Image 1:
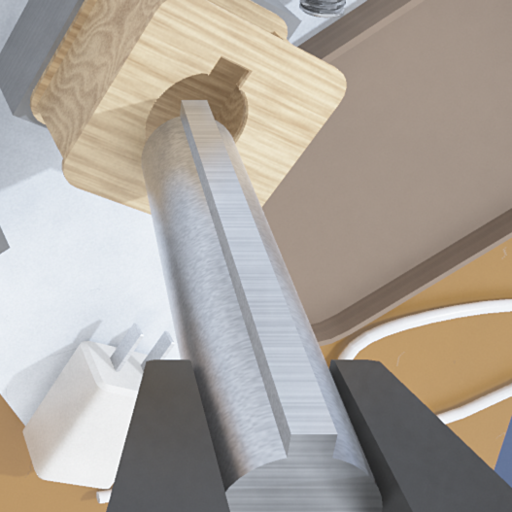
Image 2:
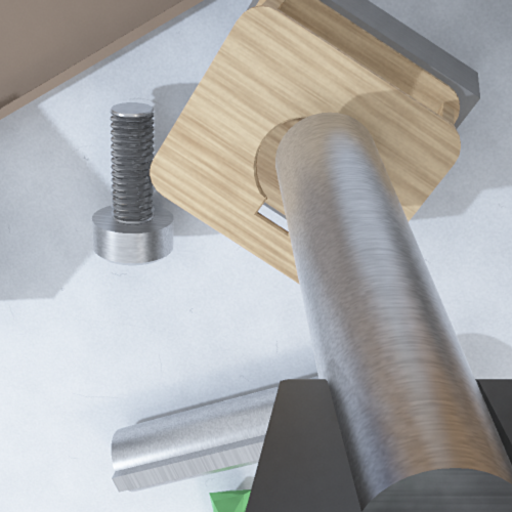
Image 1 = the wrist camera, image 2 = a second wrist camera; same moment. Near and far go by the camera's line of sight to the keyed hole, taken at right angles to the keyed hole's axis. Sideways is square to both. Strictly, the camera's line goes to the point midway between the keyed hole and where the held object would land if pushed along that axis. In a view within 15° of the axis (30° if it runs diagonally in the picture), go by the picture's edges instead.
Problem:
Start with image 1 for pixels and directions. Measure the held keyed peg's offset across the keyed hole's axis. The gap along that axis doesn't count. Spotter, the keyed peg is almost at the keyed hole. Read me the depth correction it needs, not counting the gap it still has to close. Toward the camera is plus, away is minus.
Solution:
+1.8 mm
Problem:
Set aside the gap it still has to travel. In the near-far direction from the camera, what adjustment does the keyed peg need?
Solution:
Move it nearer the camera.
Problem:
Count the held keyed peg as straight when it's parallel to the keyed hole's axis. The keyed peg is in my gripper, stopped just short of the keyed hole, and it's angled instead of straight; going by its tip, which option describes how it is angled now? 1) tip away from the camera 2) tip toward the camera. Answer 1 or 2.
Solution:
1
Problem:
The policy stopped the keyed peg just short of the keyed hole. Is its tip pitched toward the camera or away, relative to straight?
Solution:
Its tip is pitched away from the camera.
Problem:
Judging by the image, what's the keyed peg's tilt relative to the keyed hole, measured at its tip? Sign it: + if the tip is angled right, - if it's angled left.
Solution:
8°
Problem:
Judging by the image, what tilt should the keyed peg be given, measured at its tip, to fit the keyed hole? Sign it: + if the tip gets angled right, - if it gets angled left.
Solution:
-8°
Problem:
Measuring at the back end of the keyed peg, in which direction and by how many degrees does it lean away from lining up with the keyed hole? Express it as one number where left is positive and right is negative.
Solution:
+8°
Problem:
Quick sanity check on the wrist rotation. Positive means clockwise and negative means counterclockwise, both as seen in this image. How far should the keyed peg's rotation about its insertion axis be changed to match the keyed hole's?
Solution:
29°
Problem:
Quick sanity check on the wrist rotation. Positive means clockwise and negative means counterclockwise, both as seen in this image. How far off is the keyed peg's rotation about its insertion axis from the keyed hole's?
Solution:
-29°
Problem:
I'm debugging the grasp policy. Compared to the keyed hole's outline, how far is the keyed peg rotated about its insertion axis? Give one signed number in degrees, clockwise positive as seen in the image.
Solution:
-29°
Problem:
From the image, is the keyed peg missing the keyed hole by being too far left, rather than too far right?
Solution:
Yes
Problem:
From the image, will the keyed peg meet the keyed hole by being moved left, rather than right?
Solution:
No
